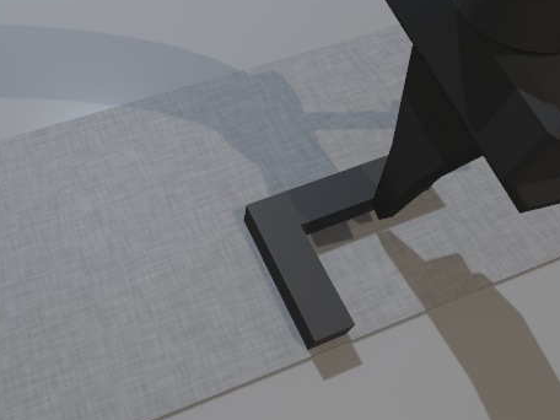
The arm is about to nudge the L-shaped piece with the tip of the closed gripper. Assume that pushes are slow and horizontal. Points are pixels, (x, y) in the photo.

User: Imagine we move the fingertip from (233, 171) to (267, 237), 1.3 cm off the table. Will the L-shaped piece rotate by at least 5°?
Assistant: Yes.
